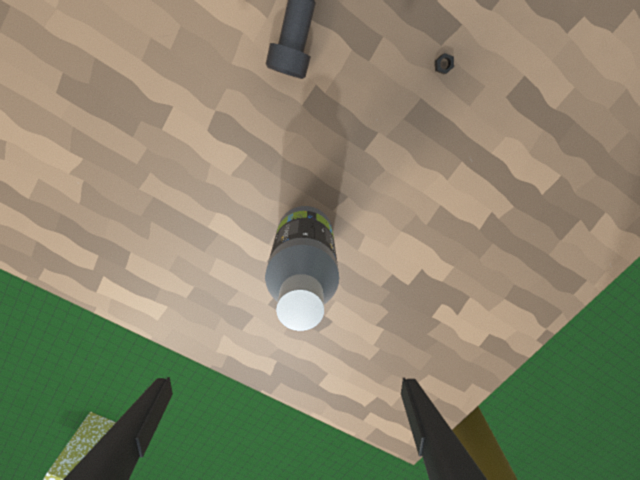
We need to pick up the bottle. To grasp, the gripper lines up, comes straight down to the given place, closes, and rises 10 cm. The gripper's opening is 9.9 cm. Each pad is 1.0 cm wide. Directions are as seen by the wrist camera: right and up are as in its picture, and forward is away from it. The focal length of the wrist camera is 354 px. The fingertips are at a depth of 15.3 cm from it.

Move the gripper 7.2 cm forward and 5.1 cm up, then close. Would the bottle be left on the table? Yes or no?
Yes
